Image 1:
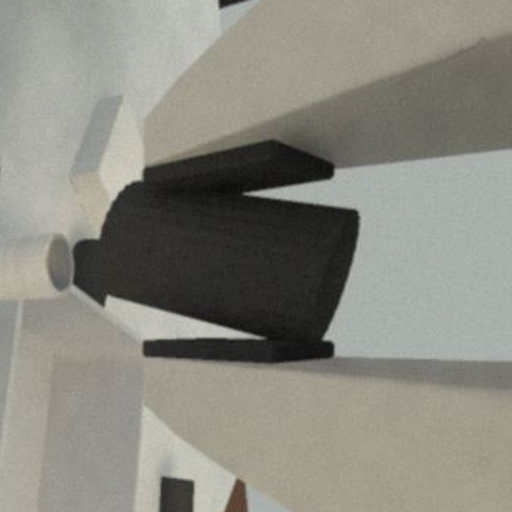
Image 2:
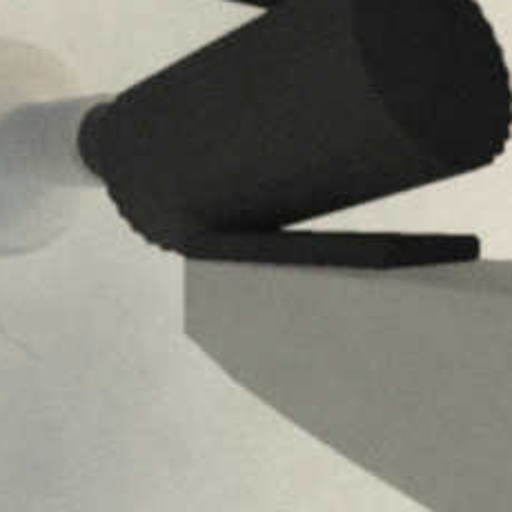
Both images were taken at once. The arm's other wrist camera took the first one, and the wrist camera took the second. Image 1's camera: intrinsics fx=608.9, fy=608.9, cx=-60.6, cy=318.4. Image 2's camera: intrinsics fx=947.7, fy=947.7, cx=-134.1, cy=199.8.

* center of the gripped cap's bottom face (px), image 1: [126, 239]
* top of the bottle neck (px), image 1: [60, 264]
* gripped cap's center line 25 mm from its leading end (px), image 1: [298, 274]
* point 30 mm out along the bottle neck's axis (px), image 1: [257, 250]
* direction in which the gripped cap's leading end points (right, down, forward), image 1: [-0.73, -0.27, 0.63]
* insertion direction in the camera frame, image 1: [-0.80, 0.02, 0.60]
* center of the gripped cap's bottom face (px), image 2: [169, 167]
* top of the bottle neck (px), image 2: [110, 140]
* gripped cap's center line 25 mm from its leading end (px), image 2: [386, 76]
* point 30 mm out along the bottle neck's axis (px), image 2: [326, 126]
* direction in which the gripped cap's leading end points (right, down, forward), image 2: [-0.43, 0.27, 0.86]
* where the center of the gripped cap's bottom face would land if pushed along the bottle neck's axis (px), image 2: [103, 169]
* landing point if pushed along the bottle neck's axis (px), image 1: [62, 246]
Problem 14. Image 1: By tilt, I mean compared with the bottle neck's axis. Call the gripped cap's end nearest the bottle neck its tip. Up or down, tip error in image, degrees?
Up 15.9°
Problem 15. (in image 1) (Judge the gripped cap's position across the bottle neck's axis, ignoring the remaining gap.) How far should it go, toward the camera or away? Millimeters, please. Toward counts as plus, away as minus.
+1.3 mm
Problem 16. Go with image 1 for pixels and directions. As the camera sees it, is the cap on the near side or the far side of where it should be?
the far side
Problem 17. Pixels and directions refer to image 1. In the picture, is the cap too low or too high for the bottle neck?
It's too high in the picture.
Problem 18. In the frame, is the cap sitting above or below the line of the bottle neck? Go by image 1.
Above
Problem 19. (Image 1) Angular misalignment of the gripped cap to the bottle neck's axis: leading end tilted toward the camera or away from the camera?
away
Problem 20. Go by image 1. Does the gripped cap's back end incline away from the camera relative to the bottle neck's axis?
no
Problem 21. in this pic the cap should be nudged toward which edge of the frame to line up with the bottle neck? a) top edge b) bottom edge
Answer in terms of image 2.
a
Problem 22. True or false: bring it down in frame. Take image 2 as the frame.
False
